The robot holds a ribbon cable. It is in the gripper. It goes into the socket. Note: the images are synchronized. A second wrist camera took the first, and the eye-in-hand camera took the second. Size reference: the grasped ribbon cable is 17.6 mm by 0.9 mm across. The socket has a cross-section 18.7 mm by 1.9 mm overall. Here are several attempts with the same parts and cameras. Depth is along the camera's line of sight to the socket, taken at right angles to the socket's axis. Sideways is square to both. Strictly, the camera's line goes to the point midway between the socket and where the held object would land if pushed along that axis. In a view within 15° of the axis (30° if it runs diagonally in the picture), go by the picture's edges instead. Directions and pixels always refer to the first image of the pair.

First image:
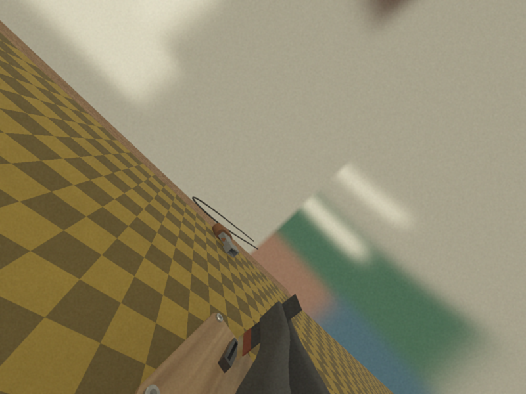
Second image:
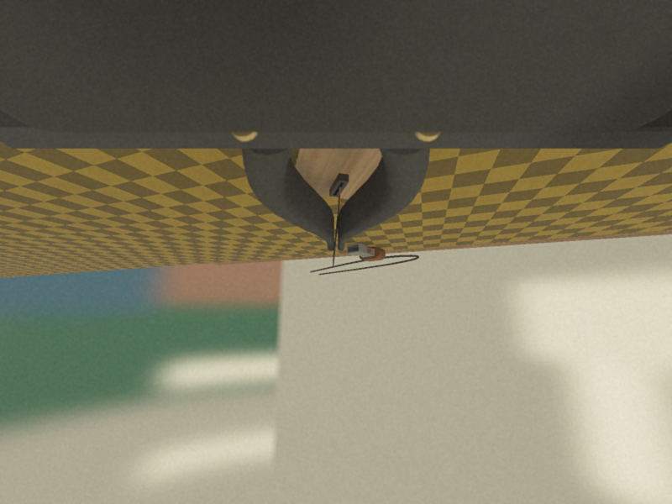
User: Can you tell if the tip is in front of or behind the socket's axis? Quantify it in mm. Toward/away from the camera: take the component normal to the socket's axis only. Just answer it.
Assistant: In front, 4 mm
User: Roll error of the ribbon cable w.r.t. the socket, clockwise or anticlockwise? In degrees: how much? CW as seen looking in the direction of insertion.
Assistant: Anticlockwise, 16°
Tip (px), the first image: x=237, y=348
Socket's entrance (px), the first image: x=233, y=350
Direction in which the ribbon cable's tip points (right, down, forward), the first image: [-0.80, 0.60, -0.03]

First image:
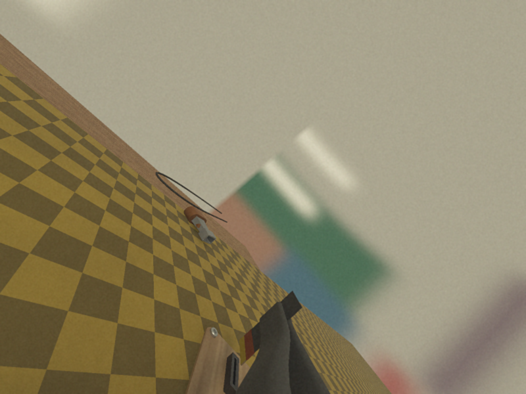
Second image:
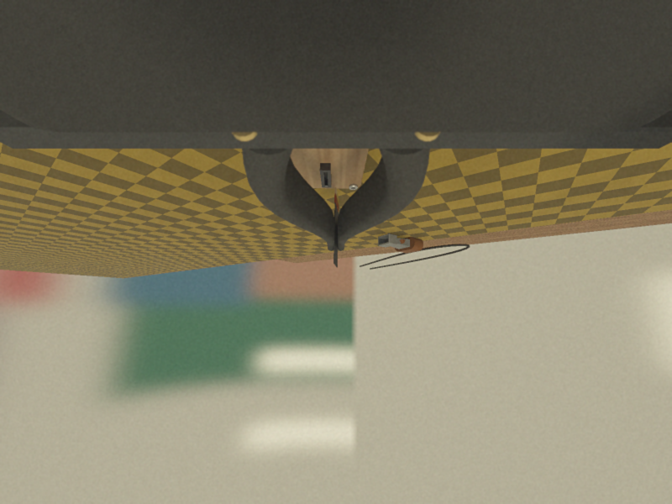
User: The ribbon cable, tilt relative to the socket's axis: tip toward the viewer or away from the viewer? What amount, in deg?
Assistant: 0°
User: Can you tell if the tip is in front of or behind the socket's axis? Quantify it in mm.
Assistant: In front, 6 mm
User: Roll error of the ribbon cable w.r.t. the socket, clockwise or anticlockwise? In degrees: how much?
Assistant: Anticlockwise, 6°
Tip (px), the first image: x=240, y=352
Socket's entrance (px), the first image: x=235, y=370
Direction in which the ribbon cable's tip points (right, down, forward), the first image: [-0.75, 0.66, -0.08]

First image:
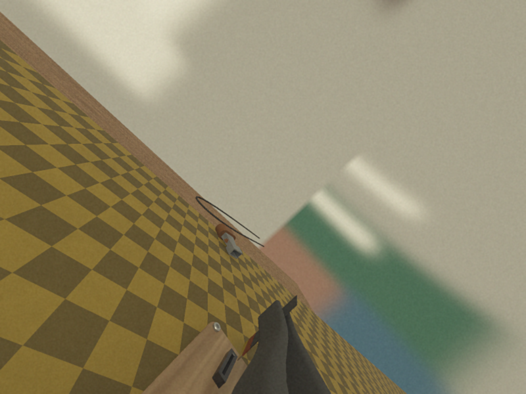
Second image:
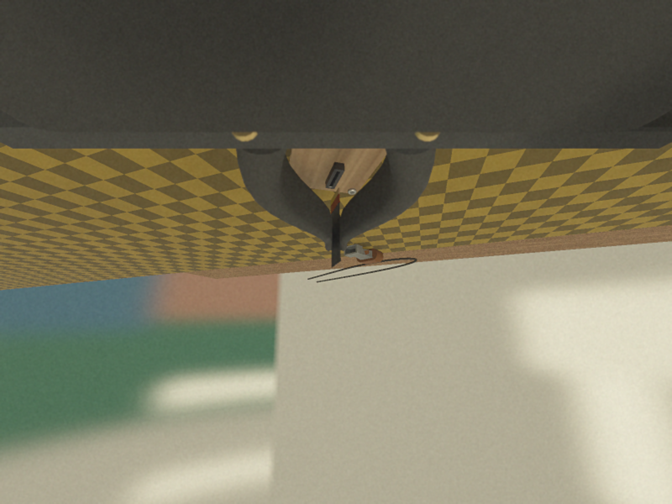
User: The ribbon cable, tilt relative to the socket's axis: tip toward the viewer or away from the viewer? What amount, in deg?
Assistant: 0°
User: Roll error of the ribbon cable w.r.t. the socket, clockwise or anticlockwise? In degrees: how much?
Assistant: 0°
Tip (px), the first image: x=241, y=351
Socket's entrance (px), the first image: x=228, y=363
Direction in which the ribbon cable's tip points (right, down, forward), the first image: [-0.73, 0.68, -0.01]
